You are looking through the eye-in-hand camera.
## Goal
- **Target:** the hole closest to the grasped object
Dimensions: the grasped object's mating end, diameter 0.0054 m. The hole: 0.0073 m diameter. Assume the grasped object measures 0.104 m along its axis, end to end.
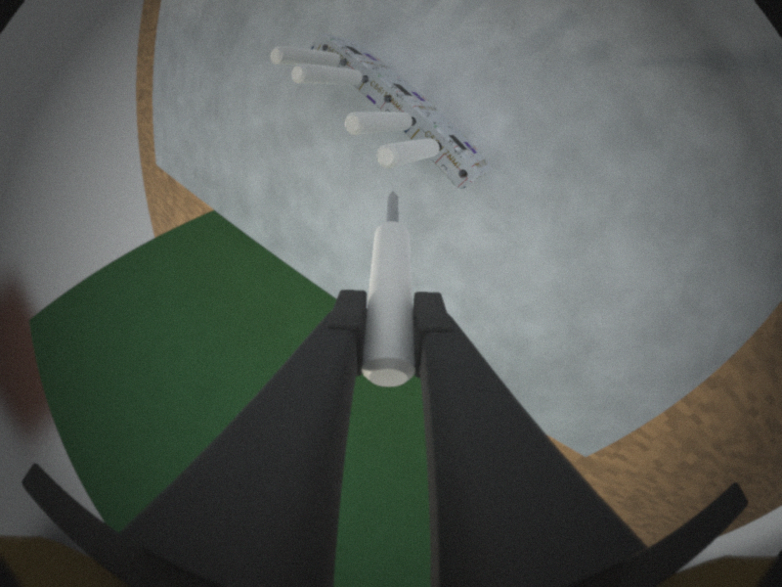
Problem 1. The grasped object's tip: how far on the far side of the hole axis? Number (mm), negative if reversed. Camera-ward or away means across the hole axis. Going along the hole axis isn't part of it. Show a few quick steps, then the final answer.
Leading end at (393, 191), hole at (462, 173)
Gap along the axis ≈ 86.4 mm
Pushed straight in, it lands at (449, 168)
Its miss has a component of 10.4 px farther from the camera
Scale that way ≈ 1.21 px/mm
Offset = 10.4 / 1.21 = 8.6 mm
Answer: 8.6

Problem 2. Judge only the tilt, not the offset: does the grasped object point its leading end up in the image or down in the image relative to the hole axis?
Up

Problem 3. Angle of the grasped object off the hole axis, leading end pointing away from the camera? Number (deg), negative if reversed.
20

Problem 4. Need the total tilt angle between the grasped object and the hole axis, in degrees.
31 degrees
